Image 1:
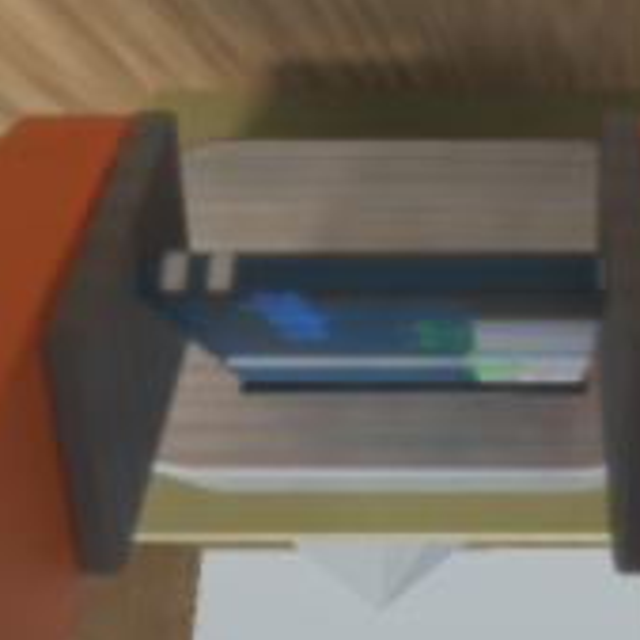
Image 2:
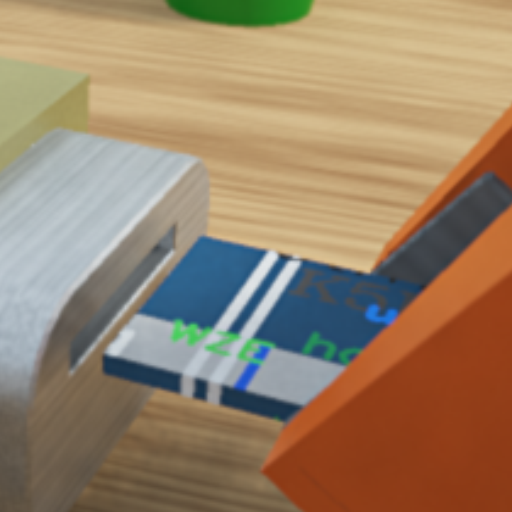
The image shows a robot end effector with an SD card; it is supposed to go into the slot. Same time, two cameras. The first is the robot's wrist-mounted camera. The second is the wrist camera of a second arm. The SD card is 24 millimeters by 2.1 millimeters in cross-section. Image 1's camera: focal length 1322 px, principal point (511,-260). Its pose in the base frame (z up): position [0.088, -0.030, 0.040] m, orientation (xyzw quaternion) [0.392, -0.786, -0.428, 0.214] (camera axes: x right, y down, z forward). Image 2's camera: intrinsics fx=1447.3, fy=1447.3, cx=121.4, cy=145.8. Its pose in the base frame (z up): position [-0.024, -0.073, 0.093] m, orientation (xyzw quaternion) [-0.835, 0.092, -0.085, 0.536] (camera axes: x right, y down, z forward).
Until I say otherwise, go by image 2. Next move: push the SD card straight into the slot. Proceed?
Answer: Yes. It's lined up and straight, so push it straight in.
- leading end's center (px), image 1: (412,364)
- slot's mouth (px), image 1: (414,368)
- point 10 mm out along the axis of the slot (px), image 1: (405,346)
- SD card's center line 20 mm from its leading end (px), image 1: (390,314)
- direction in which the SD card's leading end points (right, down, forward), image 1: [0.00, 0.54, 0.84]
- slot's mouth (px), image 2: (127,292)
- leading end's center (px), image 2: (154,298)
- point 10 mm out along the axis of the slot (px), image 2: (229,318)
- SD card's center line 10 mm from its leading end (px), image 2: (258,324)
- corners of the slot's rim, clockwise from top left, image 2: (176,222), (174,250), (70,374), (71,343)
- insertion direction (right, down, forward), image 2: [-0.92, -0.19, 0.34]
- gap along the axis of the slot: 3 mm
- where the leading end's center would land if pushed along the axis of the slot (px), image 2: (127,292)
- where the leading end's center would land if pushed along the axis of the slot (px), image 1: (414,369)
